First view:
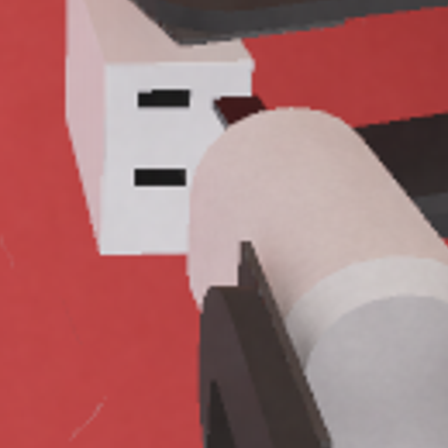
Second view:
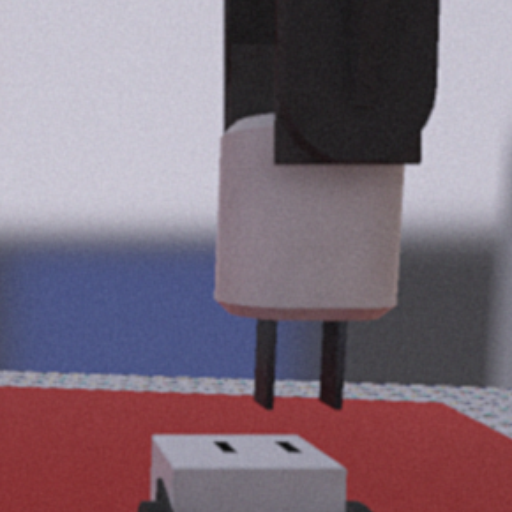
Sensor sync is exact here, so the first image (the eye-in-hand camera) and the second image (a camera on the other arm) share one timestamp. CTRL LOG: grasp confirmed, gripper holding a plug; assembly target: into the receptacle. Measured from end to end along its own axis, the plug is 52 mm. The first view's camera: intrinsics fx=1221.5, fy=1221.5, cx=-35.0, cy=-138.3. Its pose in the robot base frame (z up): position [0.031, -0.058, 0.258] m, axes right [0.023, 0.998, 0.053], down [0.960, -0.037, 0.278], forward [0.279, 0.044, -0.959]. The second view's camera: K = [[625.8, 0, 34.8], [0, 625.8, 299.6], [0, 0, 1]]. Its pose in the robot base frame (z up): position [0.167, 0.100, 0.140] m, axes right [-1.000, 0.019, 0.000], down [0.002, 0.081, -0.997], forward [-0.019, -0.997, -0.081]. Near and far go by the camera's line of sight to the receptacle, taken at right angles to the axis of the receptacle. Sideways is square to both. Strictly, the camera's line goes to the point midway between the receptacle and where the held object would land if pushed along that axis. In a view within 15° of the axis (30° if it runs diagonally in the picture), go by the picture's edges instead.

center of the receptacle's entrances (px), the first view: [162, 138]
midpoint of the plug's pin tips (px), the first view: [232, 142]
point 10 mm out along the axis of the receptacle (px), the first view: [176, 174]
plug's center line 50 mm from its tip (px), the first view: [380, 395]
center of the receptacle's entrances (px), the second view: [256, 446]
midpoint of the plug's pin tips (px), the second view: [296, 406]
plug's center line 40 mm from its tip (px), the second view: [307, 191]
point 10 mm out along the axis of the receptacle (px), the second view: [257, 397]
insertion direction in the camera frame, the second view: [0.00, 1.00, 0.07]
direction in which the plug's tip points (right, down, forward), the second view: [0.00, 0.99, 0.11]
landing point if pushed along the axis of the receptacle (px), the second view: [295, 458]
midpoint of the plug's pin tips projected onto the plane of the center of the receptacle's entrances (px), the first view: [214, 108]
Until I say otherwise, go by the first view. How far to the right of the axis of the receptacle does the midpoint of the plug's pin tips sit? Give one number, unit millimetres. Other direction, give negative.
8.8
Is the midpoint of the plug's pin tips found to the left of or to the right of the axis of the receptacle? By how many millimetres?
right, 8.8 mm
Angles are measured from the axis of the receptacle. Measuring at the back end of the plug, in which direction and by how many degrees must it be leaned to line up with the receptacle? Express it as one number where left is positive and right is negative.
+2°
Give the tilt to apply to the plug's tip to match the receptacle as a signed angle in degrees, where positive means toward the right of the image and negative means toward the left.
+2°
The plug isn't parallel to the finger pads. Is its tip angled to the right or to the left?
left
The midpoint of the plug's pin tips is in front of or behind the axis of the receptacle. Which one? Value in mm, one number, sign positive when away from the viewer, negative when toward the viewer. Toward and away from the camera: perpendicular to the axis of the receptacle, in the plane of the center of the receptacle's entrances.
-1.3
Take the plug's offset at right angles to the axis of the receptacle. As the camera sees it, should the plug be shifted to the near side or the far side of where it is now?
the far side
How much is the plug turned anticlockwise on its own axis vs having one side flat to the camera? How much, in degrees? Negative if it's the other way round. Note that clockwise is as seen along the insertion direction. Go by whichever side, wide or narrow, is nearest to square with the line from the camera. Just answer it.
-29
